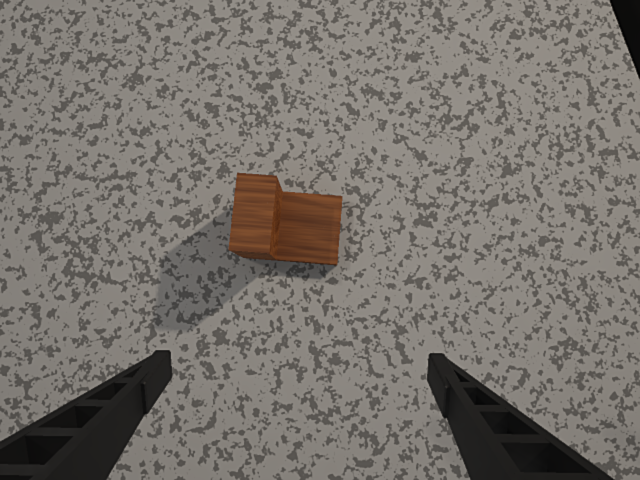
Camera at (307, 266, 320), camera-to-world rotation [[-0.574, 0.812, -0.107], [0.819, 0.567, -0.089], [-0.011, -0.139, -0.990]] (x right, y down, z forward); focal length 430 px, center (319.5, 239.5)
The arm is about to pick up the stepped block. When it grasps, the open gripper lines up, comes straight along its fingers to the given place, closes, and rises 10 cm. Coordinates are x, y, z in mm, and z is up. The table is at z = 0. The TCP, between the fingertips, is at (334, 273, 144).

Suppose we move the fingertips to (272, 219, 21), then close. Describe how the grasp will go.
It's held firmly, and lifts cleanly.

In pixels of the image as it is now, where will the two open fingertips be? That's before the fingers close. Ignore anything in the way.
(227, 220) and (370, 221)

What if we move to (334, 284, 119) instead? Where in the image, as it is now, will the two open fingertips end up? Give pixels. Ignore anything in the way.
(211, 371) and (436, 374)

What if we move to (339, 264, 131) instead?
(159, 356) and (397, 359)

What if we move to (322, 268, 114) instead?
(203, 326) and (419, 328)

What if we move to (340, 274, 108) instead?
(192, 365) and (405, 367)

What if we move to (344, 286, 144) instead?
(182, 404) and (440, 408)

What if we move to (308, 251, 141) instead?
(171, 278) and (416, 281)

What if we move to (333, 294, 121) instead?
(228, 381) and (457, 384)
